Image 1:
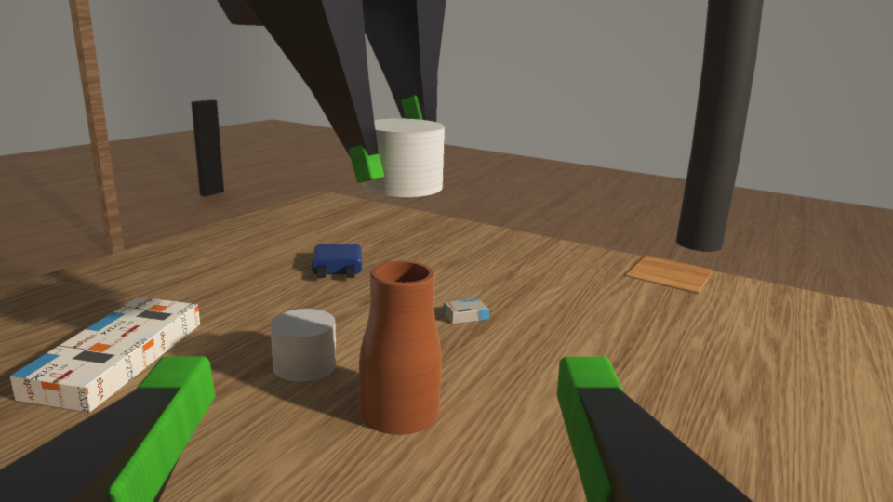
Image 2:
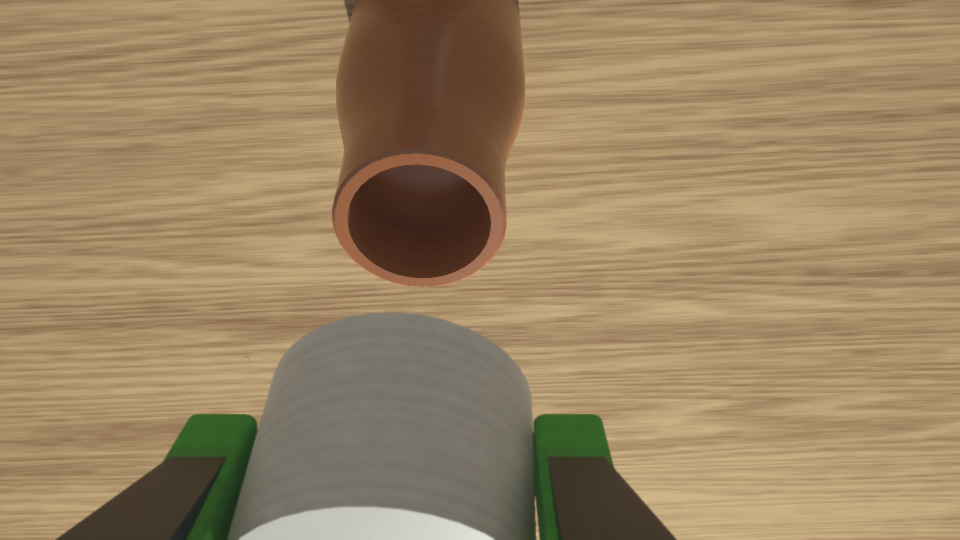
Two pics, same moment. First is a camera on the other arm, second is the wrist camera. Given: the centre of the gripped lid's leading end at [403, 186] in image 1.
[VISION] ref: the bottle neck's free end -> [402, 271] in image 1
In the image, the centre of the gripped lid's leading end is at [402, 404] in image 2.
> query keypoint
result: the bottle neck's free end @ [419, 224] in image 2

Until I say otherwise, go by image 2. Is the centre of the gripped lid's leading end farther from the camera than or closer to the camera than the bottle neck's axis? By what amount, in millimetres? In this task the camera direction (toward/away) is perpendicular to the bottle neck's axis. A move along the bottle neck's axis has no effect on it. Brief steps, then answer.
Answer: Image 2: leading end at [402, 404], bottle neck at [419, 224]
Image 1: leading end at [403, 186], bottle neck at [402, 271]
Let g be the gap along the axis, d the offset away from image 2's camera, and s the offset to the right in image 2
s ≈ -0.1 mm
In image 2 it looks 24.6 mm out along the axis: 0.62 g + 0.79 d = 24.6
In image 1 it looks 38.5 mm out along the axis: 0.93 g - 0.25 d + 0.28 s = 38.5
Solving: g = 41.1 mm, d = -1.1 mm
Answer: closer, 1.1 mm
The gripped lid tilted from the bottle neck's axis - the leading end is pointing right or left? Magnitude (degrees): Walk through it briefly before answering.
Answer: Leading end at [402, 404]
10 mm back along its center line: [395, 465]
If it were straight, that would be at [397, 465]
The difference has a component of 1.8 px left
At about 7.86 px/mm, that's 1.8 / 7.86 = 0.2 mm
Its tail end leans asin(0.2 / 10) = 1° that way, so its leading end points right
Answer: right, 1 degree
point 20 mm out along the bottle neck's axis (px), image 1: [403, 231]
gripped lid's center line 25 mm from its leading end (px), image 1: [403, 131]
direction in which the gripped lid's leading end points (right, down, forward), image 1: [-0.04, 0.93, 0.36]
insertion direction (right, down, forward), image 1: [-0.05, 0.94, 0.34]
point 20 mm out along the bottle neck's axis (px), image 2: [412, 302]
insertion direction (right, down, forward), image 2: [0.00, -0.66, 0.75]
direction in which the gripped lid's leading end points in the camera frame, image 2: [0.02, -0.66, 0.75]
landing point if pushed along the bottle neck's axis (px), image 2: [419, 220]
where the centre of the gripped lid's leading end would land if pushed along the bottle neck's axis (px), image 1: [401, 271]
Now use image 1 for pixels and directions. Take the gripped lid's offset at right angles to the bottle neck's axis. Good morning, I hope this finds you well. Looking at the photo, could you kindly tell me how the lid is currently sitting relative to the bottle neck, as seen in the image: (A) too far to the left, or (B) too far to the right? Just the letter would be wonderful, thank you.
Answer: A
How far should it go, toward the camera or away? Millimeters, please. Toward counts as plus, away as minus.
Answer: +0.6 mm
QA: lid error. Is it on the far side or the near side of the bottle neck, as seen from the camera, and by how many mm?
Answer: Far side, 0.6 mm
